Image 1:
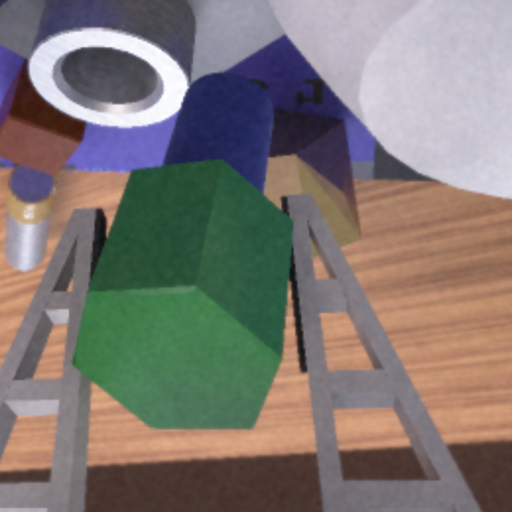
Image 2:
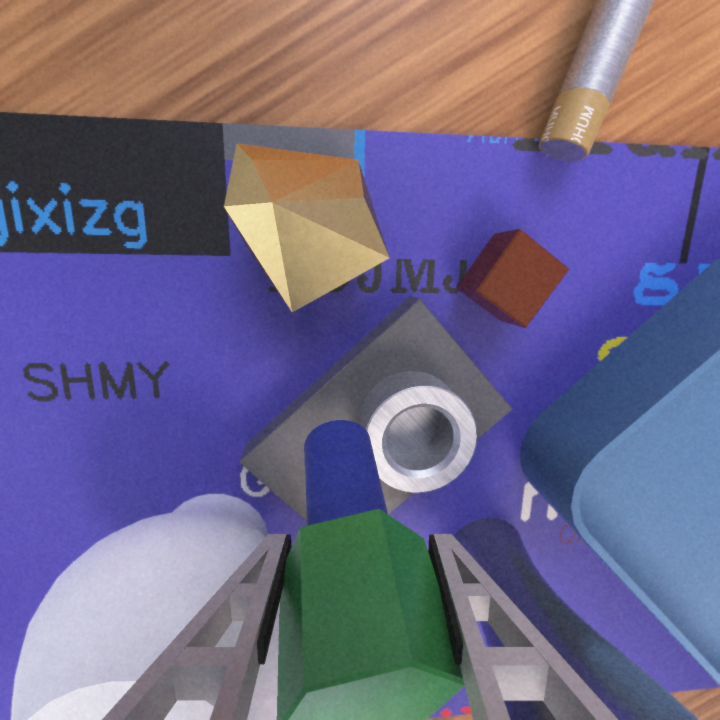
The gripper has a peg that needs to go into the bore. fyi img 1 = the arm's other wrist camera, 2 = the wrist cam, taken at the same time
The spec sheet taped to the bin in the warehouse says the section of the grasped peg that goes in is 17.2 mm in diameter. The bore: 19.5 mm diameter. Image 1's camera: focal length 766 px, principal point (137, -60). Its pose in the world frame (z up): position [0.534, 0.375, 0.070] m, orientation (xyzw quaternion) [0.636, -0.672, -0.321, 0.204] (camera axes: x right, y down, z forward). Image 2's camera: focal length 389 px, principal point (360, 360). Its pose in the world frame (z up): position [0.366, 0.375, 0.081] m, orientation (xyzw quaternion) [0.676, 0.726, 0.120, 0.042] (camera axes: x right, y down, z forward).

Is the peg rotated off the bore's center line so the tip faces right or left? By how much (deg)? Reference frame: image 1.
7° right
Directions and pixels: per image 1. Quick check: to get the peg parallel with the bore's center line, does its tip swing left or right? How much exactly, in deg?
7° left
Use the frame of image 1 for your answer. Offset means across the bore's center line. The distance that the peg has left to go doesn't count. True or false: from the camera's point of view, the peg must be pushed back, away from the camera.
True
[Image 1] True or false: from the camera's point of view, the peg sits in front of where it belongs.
True
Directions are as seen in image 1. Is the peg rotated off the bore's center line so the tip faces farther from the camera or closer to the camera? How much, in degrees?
18° farther
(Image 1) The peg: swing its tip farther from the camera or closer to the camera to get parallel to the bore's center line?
closer
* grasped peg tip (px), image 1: (227, 110)
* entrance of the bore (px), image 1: (107, 82)
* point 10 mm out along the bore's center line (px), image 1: (99, 125)
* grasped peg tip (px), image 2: (337, 445)
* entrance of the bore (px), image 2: (421, 441)
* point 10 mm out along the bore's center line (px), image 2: (431, 458)
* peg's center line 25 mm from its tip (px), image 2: (349, 532)
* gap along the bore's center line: 4.9 mm
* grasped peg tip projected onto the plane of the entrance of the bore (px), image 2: (336, 437)
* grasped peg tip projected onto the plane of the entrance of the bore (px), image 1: (228, 89)
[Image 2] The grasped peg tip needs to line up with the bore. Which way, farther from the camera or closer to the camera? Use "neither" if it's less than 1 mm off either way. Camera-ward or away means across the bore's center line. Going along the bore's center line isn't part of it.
farther
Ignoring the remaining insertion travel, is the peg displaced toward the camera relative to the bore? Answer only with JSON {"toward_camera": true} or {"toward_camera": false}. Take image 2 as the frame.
{"toward_camera": true}
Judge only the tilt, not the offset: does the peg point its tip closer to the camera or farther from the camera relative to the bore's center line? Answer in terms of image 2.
closer
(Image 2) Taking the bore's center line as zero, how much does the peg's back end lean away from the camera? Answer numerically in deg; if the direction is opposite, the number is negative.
20
